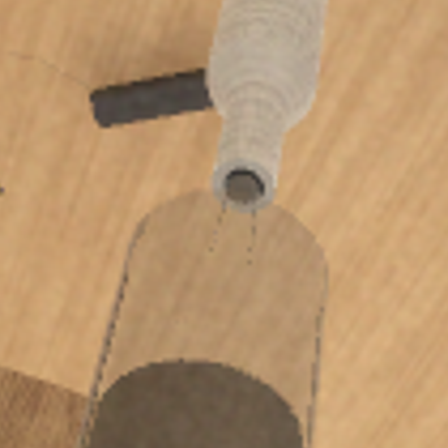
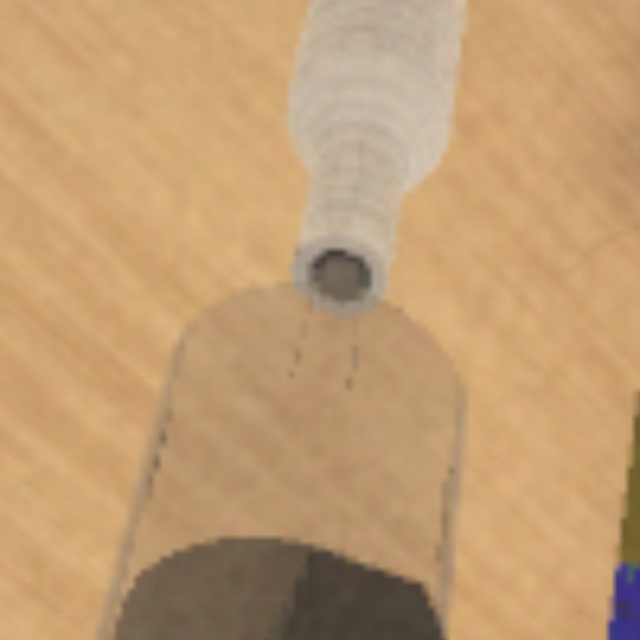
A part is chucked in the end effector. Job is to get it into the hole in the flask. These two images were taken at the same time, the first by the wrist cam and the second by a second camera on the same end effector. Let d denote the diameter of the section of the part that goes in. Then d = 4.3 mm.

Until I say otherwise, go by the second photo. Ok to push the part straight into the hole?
Yes. It's lined up and straight, so slide it straight in.
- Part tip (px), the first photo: x=243, y=187
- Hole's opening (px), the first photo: x=243, y=186
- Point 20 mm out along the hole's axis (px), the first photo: x=223, y=302
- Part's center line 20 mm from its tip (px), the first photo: x=222, y=303
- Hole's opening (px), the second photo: x=340, y=276
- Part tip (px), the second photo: x=340, y=277
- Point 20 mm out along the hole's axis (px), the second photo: x=309, y=450
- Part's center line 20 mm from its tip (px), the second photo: x=308, y=452
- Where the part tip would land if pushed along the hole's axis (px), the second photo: x=340, y=276
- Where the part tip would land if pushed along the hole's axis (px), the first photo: x=243, y=186
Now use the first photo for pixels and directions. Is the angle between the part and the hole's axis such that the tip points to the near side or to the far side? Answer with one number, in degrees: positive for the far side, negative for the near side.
0.0
